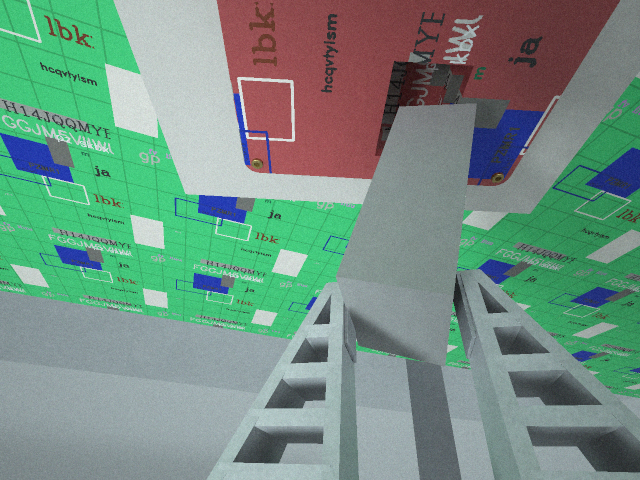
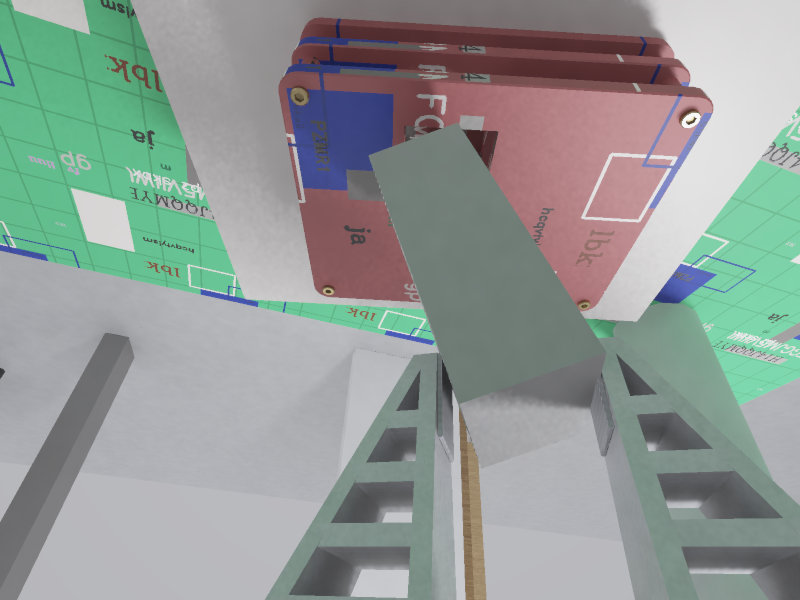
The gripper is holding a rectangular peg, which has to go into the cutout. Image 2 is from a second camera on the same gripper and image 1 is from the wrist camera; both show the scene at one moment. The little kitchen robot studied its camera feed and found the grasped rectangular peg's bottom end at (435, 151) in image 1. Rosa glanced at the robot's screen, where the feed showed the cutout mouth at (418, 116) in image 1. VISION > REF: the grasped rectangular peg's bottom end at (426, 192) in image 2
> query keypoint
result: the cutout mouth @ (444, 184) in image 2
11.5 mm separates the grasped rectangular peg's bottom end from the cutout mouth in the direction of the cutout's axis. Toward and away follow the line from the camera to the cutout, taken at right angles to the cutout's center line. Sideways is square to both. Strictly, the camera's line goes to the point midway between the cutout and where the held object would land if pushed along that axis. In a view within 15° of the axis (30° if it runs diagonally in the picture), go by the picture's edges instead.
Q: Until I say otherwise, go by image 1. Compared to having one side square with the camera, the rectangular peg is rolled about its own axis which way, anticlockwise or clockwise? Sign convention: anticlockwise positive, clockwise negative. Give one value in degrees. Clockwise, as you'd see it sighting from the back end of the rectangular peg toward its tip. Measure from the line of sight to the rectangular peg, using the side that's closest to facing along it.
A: +9
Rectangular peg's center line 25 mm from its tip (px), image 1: (423, 201)
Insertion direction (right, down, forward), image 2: [0.04, -0.78, 0.63]
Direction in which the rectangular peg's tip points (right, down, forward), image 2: [-0.25, -0.74, 0.62]
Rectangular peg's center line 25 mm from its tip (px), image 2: (456, 257)
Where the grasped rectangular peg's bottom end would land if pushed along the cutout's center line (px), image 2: (426, 166)
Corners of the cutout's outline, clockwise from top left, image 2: (404, 125), (498, 131), (476, 231), (400, 227)
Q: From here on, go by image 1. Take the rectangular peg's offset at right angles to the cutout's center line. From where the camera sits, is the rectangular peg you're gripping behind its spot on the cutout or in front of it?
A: Behind
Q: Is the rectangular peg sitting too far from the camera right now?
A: Yes
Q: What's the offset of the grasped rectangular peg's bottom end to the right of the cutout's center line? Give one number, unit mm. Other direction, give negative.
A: +2.2
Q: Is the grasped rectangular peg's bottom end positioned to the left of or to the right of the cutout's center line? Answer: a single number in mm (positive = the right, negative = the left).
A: +2.2
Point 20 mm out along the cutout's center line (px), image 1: (427, 151)
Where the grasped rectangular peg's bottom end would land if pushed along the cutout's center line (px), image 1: (429, 131)
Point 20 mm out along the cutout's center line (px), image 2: (445, 231)
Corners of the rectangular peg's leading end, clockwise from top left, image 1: (399, 106), (476, 103), (466, 190), (403, 187)
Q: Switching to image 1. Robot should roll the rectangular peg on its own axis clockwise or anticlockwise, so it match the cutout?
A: clockwise
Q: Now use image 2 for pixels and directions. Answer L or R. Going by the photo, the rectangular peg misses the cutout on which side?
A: L
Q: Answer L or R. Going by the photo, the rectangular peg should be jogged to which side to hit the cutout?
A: R
